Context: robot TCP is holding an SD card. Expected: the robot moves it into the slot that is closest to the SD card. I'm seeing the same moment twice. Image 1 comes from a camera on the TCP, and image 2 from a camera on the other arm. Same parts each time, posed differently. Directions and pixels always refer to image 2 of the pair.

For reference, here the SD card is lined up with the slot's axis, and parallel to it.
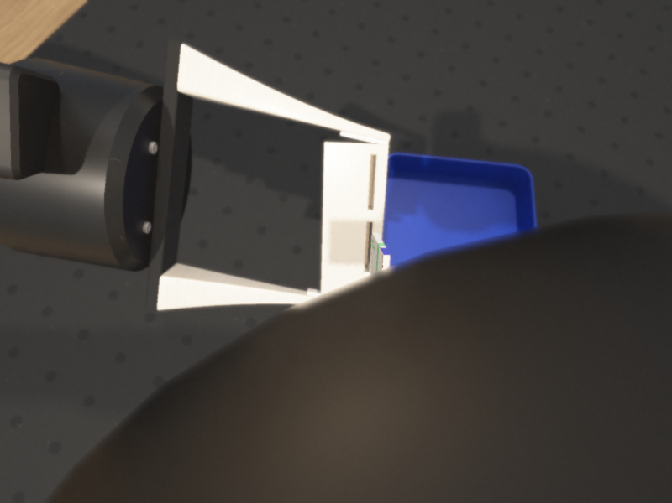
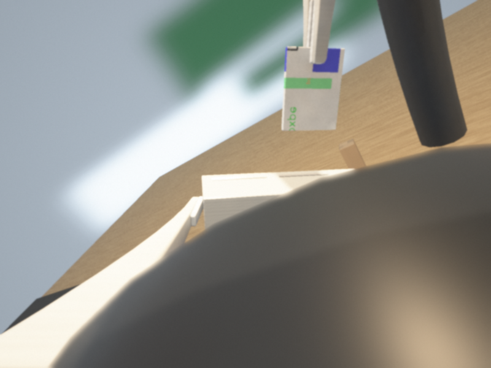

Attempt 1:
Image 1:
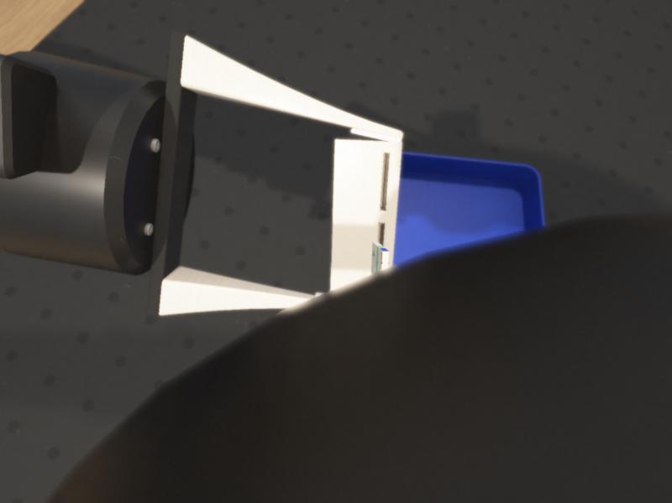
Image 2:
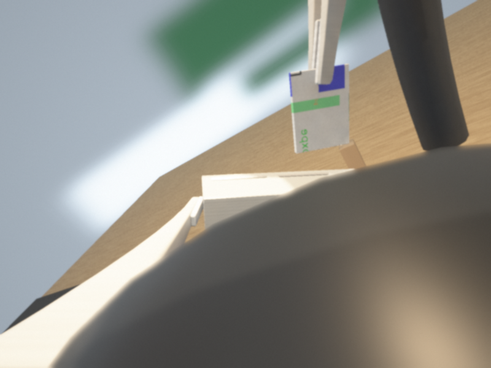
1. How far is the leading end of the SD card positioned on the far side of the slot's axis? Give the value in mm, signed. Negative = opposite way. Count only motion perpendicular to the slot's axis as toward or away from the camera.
-2
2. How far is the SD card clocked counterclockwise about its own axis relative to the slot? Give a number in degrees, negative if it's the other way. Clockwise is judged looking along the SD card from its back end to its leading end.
0
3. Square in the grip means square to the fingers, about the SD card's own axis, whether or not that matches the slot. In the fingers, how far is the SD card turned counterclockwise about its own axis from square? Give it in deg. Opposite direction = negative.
0
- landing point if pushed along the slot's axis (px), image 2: (319, 176)
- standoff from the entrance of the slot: 13 mm

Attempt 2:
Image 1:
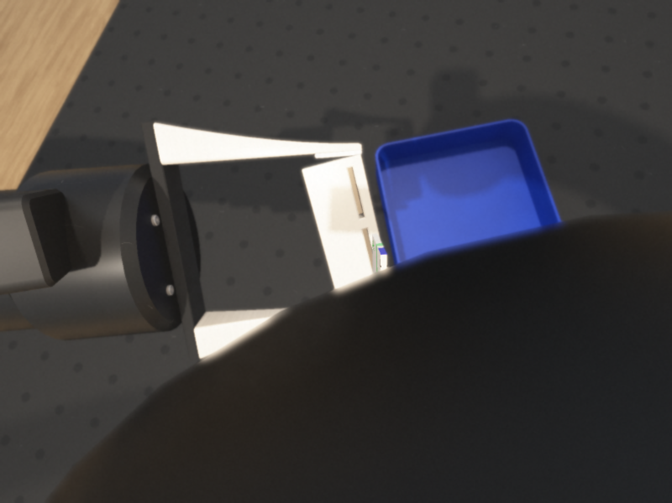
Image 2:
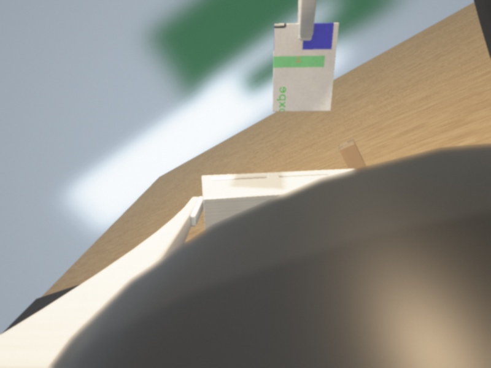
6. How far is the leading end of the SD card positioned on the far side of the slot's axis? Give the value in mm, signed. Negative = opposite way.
-2
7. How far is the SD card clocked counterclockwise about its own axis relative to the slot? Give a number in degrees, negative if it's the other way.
-12
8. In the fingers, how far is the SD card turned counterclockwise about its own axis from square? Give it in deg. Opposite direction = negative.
4
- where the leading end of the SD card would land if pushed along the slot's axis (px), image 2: (296, 175)
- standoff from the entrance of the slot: 28 mm

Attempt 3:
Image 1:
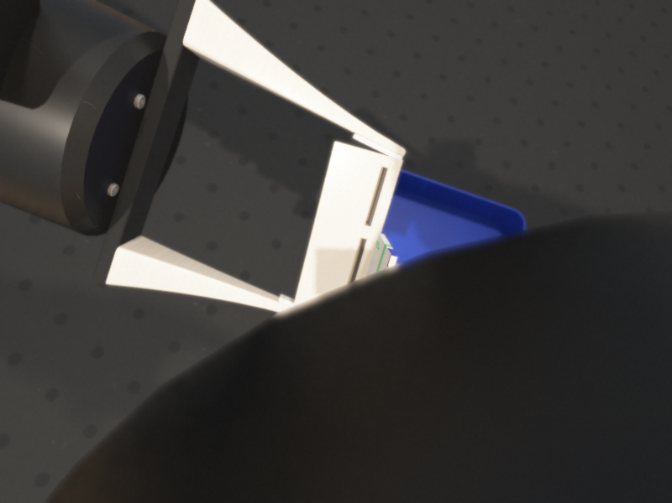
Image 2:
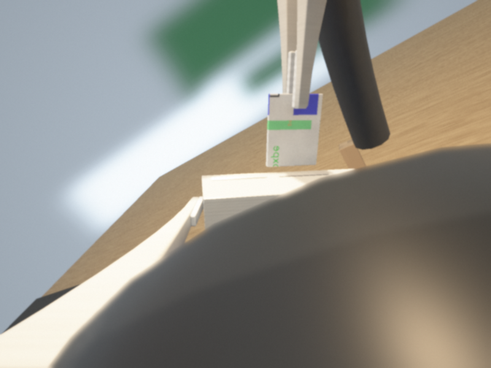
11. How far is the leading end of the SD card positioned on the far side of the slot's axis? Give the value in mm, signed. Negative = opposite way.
4
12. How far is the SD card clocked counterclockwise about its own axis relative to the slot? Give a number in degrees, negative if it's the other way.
0
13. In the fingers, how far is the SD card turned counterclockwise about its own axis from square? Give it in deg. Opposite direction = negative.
-13
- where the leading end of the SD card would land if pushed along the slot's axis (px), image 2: (290, 171)
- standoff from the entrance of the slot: 3 mm

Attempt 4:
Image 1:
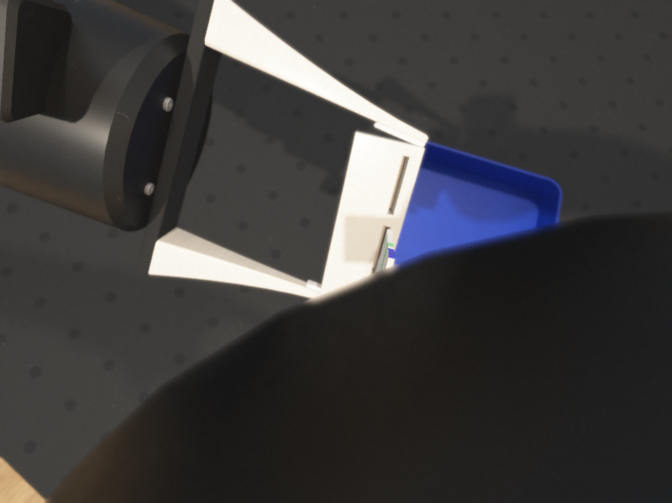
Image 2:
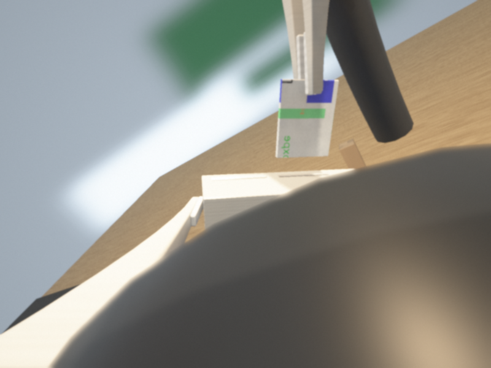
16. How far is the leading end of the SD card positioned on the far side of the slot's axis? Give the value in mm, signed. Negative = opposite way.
-1
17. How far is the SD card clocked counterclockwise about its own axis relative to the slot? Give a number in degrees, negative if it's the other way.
1
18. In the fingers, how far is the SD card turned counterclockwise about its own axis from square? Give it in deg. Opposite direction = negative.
-10
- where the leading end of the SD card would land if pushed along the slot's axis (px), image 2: (300, 174)
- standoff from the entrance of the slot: 9 mm

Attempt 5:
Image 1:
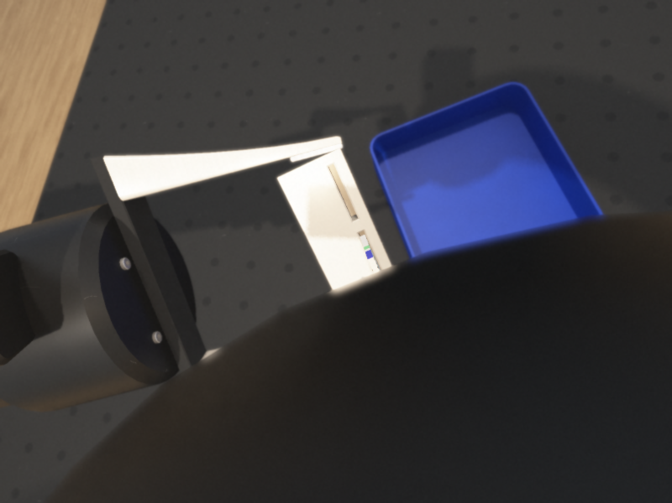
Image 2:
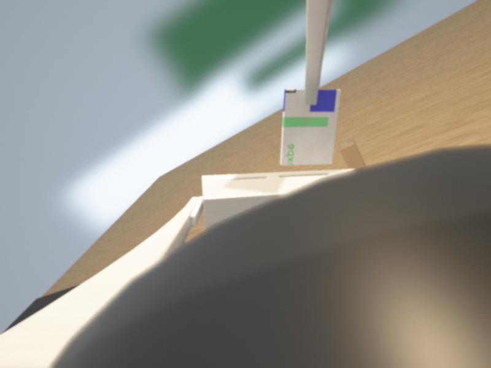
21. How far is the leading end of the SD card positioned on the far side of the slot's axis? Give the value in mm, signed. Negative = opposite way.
0
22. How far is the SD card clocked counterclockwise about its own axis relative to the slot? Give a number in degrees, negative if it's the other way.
0
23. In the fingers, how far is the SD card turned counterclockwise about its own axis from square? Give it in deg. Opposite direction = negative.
27
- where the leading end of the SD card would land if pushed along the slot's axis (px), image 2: (305, 174)
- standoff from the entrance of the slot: 5 mm
